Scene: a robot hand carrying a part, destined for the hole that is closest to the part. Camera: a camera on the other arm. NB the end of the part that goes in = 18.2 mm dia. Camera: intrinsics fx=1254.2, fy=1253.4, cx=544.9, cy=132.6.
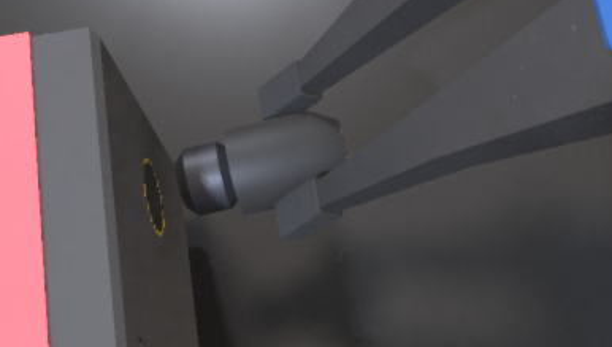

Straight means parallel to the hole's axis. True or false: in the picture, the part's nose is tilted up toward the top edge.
False
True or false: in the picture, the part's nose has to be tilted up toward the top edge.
True
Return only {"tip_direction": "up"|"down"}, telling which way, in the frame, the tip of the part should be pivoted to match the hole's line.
{"tip_direction": "up"}
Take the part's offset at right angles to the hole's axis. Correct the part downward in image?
Yes
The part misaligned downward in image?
No
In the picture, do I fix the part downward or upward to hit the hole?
Fix it downward in the picture.
